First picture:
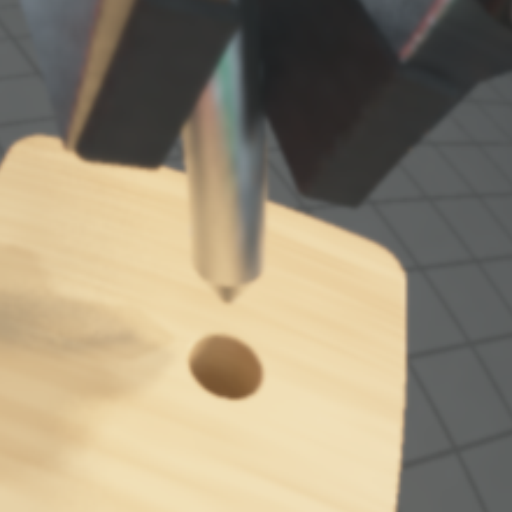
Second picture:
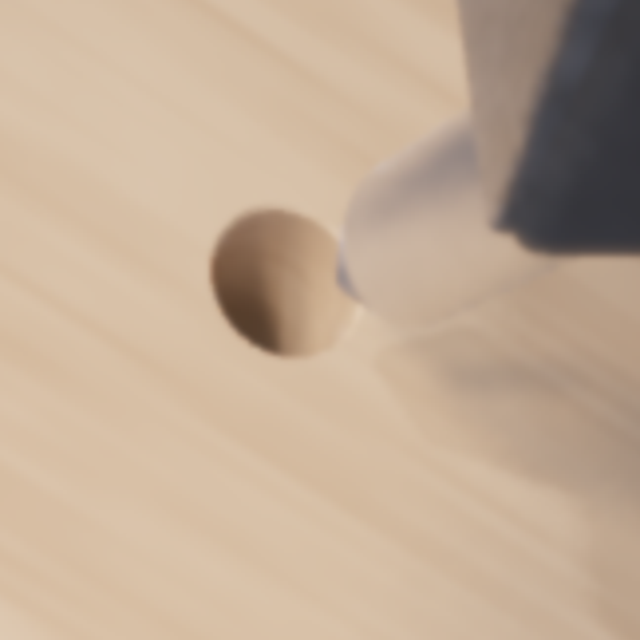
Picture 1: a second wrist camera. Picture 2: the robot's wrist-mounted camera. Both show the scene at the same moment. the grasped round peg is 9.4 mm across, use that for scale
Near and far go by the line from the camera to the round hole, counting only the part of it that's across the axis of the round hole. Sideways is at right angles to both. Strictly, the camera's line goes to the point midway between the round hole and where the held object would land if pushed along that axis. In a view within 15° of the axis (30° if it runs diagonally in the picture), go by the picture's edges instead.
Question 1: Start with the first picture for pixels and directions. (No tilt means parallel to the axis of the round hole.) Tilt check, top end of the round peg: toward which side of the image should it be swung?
Right
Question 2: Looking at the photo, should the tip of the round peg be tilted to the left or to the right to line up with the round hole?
To the left.
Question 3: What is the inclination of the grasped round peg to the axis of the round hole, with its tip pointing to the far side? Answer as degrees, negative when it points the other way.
-3.2
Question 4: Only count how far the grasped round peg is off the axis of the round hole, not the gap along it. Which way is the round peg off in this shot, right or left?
It's off to the left.
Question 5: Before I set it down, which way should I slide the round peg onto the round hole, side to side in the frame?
Right
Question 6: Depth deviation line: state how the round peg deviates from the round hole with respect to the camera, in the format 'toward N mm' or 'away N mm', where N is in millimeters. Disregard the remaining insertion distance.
away 3 mm
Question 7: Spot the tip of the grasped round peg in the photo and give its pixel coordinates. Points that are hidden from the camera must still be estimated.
(227, 298)
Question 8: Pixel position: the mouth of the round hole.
(225, 365)
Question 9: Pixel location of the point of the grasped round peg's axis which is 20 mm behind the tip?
(225, 160)
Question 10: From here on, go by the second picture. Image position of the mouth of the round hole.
(287, 281)
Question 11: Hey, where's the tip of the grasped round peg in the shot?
(350, 277)
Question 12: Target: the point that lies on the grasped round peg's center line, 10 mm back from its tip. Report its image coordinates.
(460, 216)
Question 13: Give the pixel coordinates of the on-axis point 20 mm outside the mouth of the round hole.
(439, 73)
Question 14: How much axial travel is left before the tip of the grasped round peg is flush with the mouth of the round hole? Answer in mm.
8 mm
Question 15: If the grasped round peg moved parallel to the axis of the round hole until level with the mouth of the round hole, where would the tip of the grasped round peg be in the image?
(295, 346)
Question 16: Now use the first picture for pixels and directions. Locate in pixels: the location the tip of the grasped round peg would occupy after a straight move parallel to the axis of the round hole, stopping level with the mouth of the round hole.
(212, 338)
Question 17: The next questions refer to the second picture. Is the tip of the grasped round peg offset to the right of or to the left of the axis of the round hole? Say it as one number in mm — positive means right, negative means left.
+3
